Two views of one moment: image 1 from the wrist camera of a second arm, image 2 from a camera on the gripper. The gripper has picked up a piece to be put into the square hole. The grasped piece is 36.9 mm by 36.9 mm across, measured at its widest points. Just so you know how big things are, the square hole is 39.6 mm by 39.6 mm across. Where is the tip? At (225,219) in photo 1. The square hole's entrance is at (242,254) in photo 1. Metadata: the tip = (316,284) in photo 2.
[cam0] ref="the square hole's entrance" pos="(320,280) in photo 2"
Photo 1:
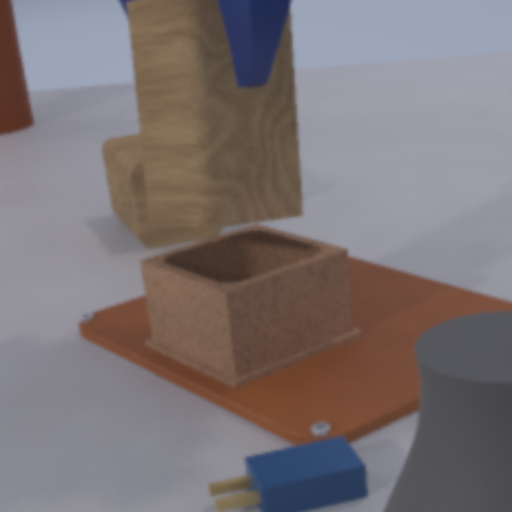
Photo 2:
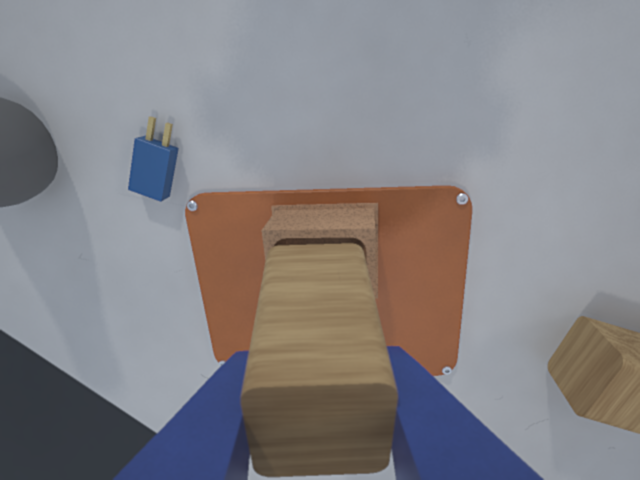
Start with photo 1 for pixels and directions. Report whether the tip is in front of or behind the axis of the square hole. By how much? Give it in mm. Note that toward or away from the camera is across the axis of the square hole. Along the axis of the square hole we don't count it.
2.8 mm in front

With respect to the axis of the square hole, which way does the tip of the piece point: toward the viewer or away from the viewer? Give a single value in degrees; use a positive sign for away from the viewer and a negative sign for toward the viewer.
-10.3

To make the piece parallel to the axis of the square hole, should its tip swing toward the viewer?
No

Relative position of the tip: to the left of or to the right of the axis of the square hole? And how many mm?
3.9 mm left

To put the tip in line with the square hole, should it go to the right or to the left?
Right

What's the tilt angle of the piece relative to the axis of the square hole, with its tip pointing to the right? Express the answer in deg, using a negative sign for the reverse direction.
-2.2

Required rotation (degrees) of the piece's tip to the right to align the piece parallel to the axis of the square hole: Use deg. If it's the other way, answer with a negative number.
2.2
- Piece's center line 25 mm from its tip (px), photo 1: (218,134)
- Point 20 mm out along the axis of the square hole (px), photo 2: (315,304)
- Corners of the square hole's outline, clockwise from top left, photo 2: (271,238), (366,237), (367,319), (280,318)
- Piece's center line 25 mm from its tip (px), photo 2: (317,328)
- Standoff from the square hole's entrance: 12.6 mm
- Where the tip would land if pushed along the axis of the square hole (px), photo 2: (319,270)
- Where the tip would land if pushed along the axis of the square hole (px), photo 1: (230,259)

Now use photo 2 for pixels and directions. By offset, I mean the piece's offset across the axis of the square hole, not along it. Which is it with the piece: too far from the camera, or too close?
Too close to the camera, 4.6 mm.
